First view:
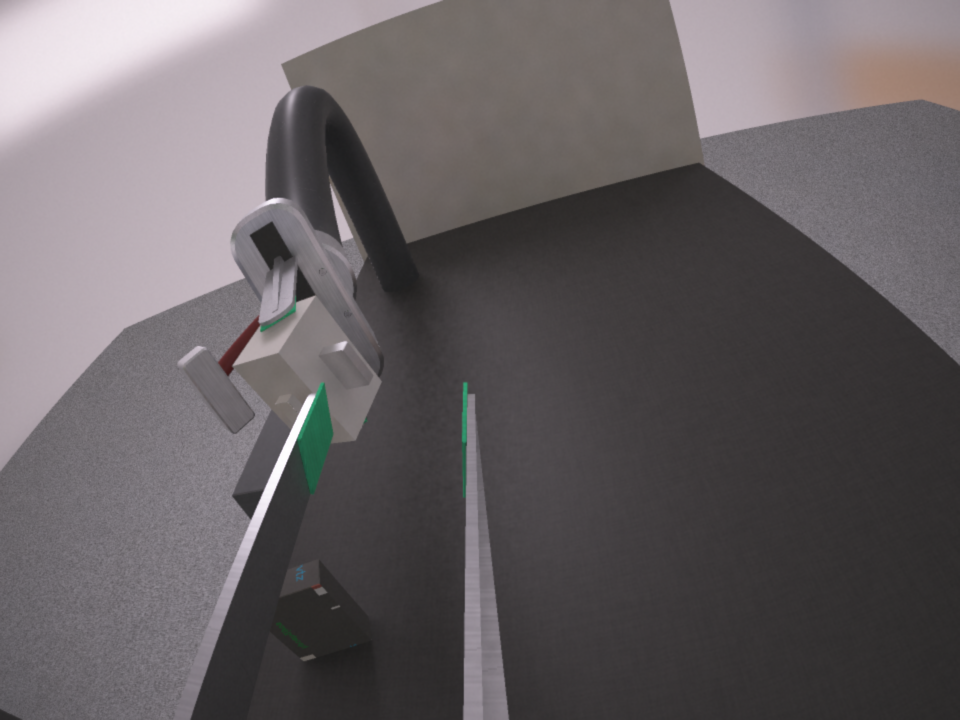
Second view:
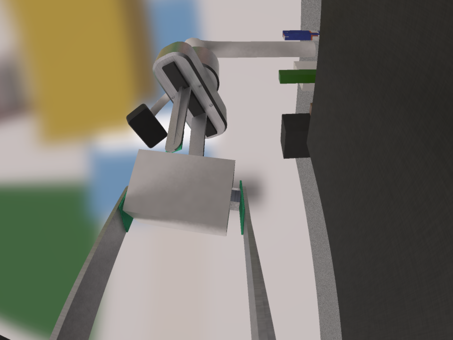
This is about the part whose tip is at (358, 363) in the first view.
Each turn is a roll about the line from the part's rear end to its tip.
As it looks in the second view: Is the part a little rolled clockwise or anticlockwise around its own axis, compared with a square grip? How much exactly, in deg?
7.8 degrees clockwise
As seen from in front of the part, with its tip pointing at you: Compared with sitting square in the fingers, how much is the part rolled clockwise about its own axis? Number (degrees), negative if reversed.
-7.8
